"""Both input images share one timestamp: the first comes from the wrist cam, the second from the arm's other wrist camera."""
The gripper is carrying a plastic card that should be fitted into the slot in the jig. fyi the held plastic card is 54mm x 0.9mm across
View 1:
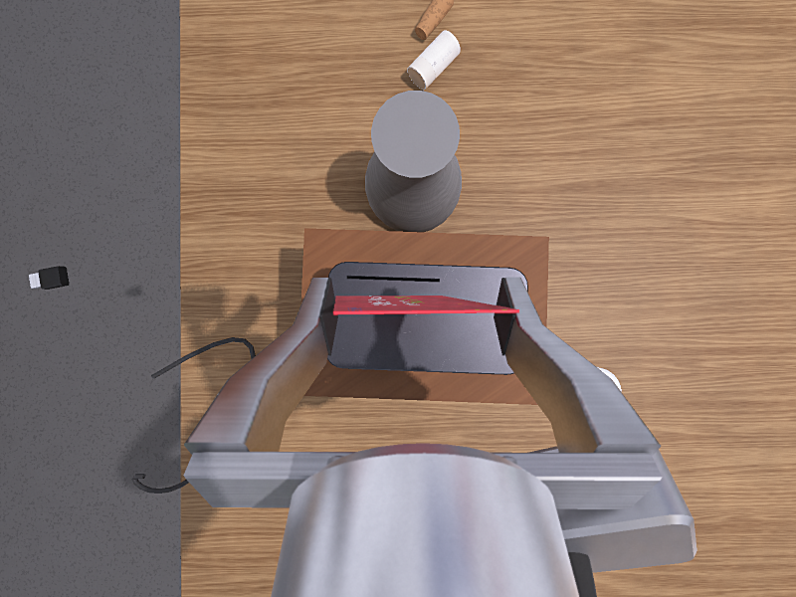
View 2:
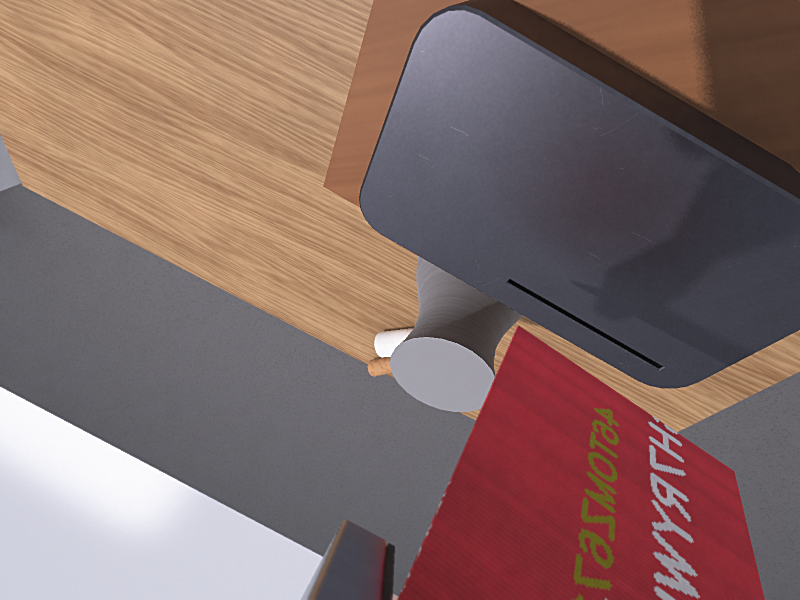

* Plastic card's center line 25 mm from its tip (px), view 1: (397,299)
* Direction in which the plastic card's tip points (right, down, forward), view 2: [0.45, -0.47, 0.76]
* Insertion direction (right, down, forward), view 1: [0.01, 0.03, 1.00]
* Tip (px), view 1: (390,296)
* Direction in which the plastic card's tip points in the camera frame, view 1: [-0.17, -0.04, 0.98]
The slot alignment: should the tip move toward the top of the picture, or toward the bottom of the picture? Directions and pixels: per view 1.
Up
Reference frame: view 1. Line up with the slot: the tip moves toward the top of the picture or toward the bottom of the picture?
Up
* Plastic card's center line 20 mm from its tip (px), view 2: (617,468)
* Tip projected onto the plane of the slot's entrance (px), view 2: (611,302)
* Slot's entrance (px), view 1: (393,278)
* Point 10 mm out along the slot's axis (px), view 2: (585,348)
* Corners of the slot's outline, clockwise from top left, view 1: (348,275), (437,279), (437,281), (348,278)
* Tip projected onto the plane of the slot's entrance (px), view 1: (393,298)
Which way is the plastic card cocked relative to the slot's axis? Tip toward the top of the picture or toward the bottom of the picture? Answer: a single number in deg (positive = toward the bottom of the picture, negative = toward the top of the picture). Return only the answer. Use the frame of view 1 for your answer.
-4.2
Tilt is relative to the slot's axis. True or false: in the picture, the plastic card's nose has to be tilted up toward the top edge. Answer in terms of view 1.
False
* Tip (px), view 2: (620,395)
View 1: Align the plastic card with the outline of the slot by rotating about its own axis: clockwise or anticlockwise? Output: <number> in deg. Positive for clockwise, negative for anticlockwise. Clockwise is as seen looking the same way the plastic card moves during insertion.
2.1
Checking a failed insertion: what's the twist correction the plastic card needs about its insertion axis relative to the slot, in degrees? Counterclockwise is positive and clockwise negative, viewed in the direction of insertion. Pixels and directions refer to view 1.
-2.1°
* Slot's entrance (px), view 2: (585,325)
